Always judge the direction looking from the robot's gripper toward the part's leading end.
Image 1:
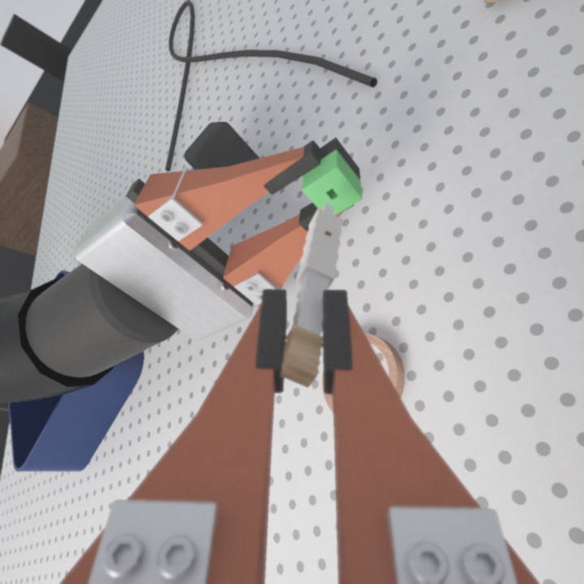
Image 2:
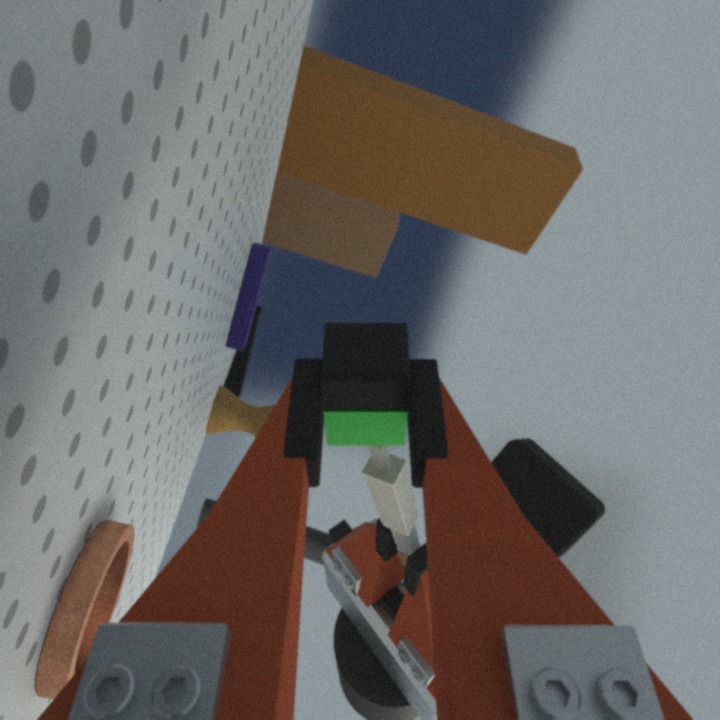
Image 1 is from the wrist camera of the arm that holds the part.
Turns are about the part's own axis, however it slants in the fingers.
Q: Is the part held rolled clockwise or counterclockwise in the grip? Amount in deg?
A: clockwise, 24.6°
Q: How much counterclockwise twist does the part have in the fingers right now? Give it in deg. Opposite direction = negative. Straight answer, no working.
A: -24.6
